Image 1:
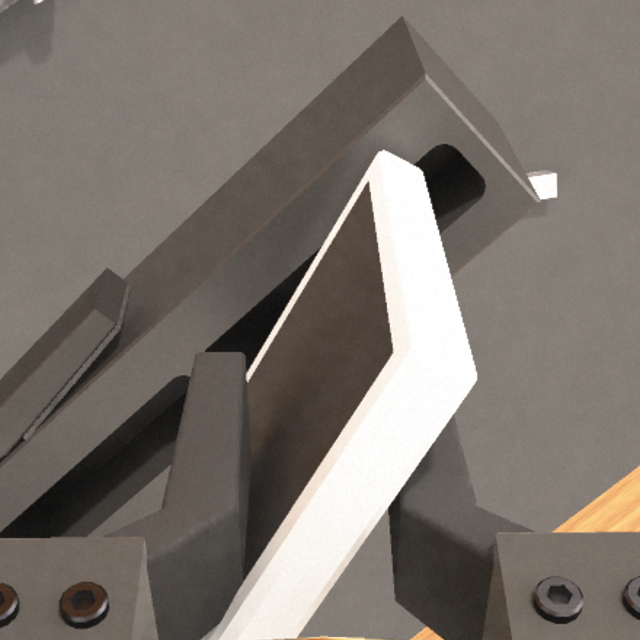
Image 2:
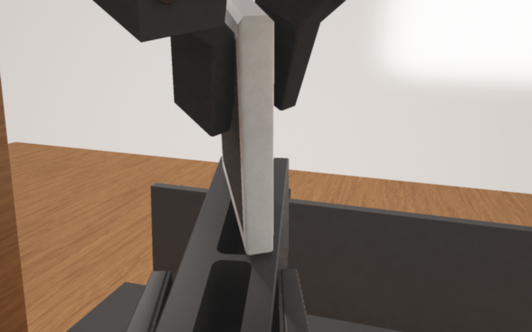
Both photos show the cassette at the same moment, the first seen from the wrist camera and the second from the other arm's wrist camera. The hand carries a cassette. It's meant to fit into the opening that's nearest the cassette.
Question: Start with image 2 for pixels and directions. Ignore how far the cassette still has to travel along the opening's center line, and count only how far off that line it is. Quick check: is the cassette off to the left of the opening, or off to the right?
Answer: It's off to the left.

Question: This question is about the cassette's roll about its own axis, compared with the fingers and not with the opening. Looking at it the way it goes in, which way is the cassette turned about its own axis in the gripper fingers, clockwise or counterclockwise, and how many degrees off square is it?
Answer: 29° clockwise

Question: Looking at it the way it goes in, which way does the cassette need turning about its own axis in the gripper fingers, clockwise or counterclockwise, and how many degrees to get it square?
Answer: 29° counterclockwise

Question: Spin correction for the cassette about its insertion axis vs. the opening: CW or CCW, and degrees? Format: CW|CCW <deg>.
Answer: CW 18

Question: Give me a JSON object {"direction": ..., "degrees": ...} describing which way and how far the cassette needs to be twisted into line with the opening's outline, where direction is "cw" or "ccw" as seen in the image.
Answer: {"direction": "cw", "degrees": 18}

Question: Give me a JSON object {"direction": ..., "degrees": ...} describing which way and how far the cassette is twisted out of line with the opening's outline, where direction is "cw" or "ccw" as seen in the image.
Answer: {"direction": "ccw", "degrees": 18}

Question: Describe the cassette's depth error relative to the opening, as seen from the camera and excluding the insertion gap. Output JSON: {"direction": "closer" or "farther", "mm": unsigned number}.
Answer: {"direction": "closer", "mm": 3.3}
